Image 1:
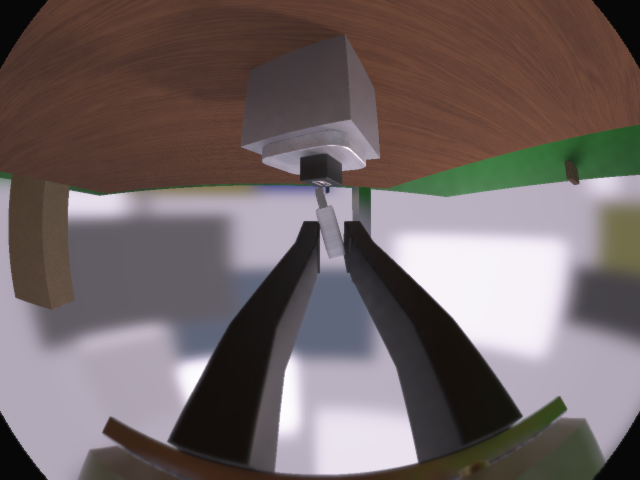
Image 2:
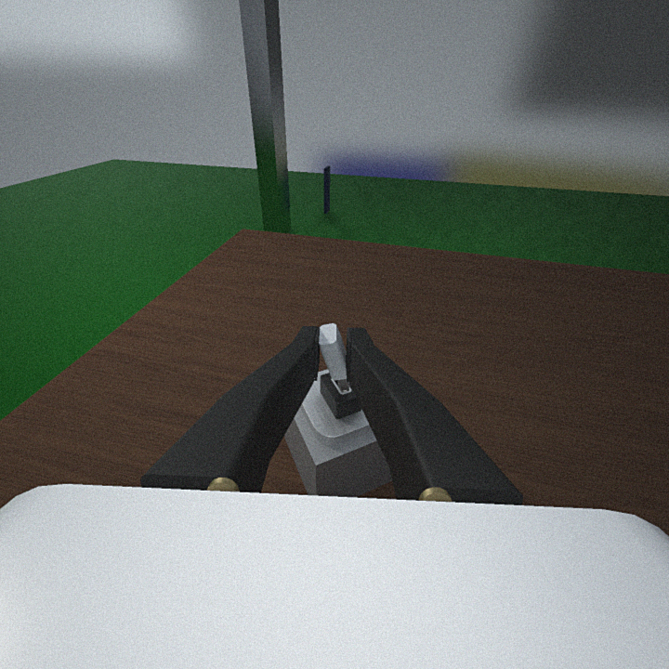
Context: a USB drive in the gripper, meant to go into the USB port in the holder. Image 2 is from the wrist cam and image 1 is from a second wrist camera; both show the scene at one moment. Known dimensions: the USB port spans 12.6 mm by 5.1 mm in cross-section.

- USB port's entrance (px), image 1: (322, 183)
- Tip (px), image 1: (318, 190)
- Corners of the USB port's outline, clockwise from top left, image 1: (313, 181), (321, 181), (330, 184), (322, 185)
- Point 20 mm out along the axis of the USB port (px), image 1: (322, 215)
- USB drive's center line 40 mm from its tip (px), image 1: (337, 255)
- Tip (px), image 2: (345, 381)
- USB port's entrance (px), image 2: (341, 384)
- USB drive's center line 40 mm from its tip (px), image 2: (327, 334)
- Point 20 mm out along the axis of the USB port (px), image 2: (342, 359)
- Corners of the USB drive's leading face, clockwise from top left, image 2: (341, 374), (348, 373), (349, 389), (341, 390)
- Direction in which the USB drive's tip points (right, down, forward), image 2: [0.27, 0.68, 0.68]
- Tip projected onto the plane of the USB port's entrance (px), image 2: (344, 387)
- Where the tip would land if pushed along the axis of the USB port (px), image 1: (318, 182)

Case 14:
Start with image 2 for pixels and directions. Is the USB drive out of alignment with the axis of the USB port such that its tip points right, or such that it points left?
Right

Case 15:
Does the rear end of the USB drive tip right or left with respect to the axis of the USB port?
Left

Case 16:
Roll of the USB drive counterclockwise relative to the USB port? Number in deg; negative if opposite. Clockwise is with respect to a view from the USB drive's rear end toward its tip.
-27

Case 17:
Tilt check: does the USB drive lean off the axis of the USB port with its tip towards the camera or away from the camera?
Away

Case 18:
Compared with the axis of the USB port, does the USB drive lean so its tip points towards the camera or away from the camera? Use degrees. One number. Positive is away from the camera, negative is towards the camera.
8

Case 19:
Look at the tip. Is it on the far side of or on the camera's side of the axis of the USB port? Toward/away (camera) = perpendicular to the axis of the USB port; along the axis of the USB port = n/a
Camera's side

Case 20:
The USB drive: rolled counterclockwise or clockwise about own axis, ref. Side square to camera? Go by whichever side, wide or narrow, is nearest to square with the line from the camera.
Clockwise

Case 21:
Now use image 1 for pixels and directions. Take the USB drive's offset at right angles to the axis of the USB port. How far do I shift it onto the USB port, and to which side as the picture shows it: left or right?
2.2 mm to the right

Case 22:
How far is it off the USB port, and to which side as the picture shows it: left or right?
2.2 mm to the left

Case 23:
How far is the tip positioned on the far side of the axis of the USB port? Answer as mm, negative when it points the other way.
-2.5

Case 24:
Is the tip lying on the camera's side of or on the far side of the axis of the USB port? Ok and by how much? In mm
Camera's side, 2.5 mm
